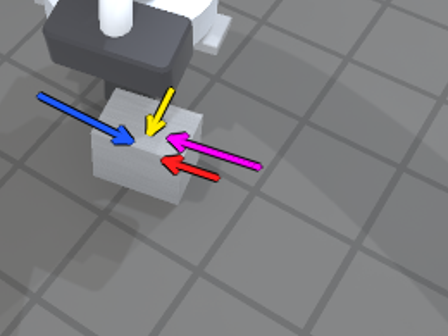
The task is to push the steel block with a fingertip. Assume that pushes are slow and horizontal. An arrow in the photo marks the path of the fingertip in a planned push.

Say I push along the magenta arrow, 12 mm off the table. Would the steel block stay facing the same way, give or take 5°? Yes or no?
No
